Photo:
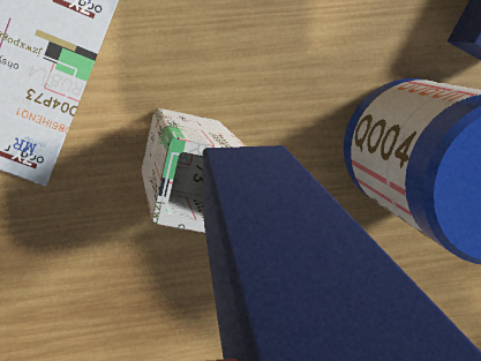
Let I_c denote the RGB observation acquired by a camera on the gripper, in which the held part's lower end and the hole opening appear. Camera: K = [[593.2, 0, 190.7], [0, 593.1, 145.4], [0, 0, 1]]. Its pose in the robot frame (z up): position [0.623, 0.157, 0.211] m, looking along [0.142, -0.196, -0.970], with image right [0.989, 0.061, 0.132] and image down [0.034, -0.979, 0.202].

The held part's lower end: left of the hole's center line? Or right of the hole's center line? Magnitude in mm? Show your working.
Leading end at (244, 187), hole at (204, 189)
Gap along the axis ≈ 38.7 mm
Pushed straight in, it lands at (213, 148)
Its miss has a component of 8.7 px right
Scale that way ≈ 3.62 px/mm
Offset = 8.7 / 3.62 = 2.4 mm
Answer: Right, 2.4 mm
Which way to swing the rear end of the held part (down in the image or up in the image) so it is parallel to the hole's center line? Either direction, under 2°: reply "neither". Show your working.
Leading end at (244, 187)
50 mm back along its center line: (289, 288)
If it were straight, that would be at (331, 294)
The difference has a component of 7.2 px up in the image
At about 7.38 px/mm, that's 7.2 / 7.38 = 1.0 mm
Its rear end leans asin(1.0 / 50) = 1° that way, so its leading end points down in the image
Answer: neither
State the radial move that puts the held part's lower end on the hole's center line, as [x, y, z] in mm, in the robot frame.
[-1.7, -11.4, 0.0]
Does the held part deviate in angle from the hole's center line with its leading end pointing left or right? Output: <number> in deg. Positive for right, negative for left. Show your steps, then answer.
Leading end at (244, 187)
50 mm back along its center line: (289, 288)
If it were straight, that would be at (331, 294)
The difference has a component of 41.7 px left
At about 7.68 px/mm, that's 41.7 / 7.68 = 5.4 mm
Its rear end leans asin(5.4 / 50) = 6° that way, so its leading end points right
Answer: 6
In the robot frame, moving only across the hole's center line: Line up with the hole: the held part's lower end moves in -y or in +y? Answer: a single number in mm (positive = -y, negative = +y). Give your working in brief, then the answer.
Move right ≈ -2.4 mm, along [1.00, 0.06, 0.00]
Move down in the image ≈ 11.2 mm, along [0.06, -1.00, 0.00]
y: -2.4 × 0.06 + 11.2 × -1.0 = -11.3 mm
Answer: 11.3
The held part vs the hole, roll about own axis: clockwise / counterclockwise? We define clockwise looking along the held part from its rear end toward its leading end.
Counterclockwise
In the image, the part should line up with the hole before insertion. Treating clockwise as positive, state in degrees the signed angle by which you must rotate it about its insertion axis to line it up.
+14°
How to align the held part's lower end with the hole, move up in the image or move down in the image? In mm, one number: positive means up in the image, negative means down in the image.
-11.2
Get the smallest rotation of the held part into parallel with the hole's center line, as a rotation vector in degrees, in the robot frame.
[1, 6, 0]
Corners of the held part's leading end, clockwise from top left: (202, 147), (286, 145), (286, 226), (204, 228)
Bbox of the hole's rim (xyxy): [165, 151, 243, 225]
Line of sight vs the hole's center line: 18°
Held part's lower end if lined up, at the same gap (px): (232, 239)
